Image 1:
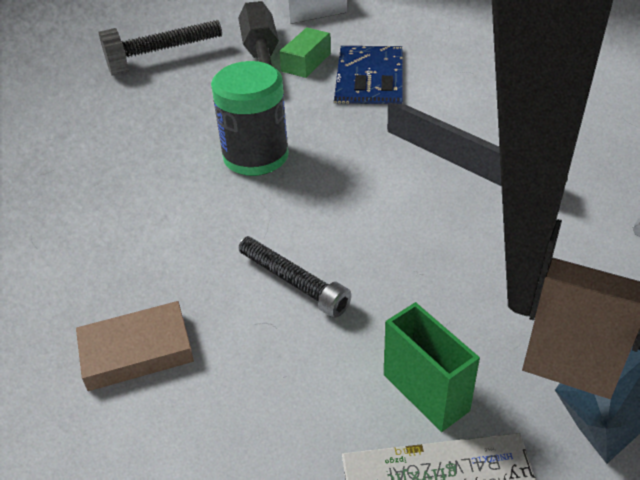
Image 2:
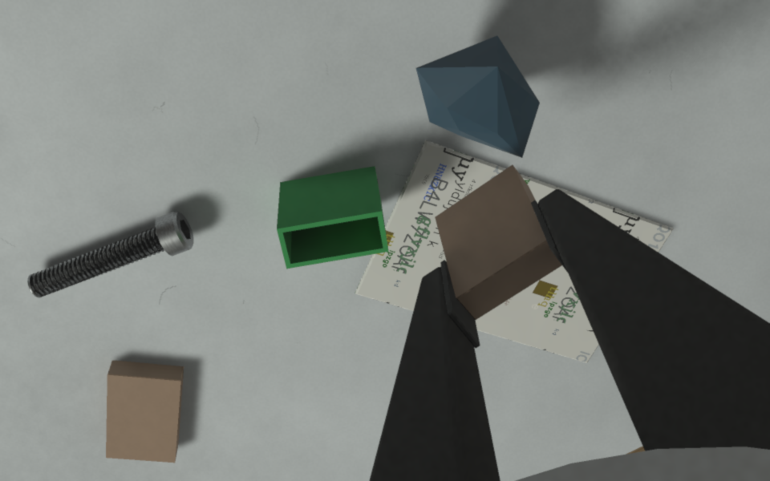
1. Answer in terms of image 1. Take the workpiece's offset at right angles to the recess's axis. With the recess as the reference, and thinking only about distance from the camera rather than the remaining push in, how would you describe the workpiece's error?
Closer to the camera than the target
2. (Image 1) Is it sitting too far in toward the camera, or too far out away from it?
Too far in toward the camera
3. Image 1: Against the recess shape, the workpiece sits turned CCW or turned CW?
CCW
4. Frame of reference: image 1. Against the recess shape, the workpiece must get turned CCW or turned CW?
CW
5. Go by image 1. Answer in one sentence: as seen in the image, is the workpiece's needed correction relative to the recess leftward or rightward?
Its needed correction is leftward.
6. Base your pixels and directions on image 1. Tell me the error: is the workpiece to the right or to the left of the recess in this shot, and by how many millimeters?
To the right, 39.9 millimeters
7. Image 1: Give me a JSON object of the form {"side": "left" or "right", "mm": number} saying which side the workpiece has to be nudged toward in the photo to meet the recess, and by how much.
{"side": "left", "mm": 39.9}
